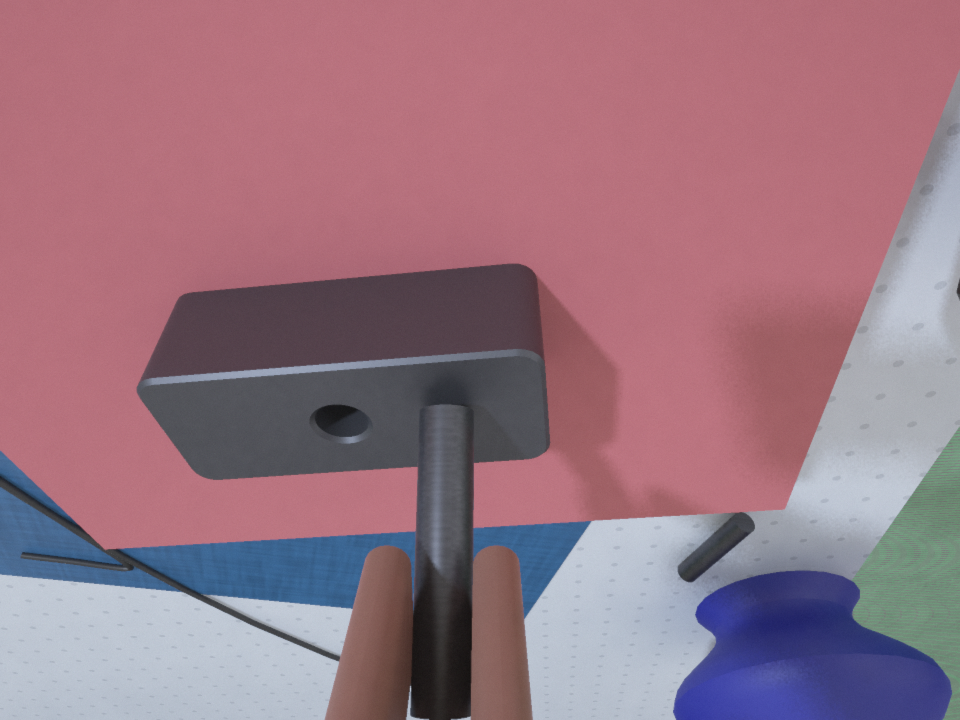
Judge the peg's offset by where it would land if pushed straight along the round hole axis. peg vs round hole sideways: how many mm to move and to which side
16.6 mm, left
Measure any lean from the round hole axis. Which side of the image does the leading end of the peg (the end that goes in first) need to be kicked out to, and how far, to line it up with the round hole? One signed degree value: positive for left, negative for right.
-3.8°
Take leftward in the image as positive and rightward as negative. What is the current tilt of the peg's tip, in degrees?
3.8°
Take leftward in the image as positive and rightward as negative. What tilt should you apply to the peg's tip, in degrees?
-3.8°
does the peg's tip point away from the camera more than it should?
no
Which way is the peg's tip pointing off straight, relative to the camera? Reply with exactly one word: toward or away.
toward
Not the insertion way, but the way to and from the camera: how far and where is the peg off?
8.5 mm too close to the camera
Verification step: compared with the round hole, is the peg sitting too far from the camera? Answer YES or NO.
NO
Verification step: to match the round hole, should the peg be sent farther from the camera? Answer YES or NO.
YES
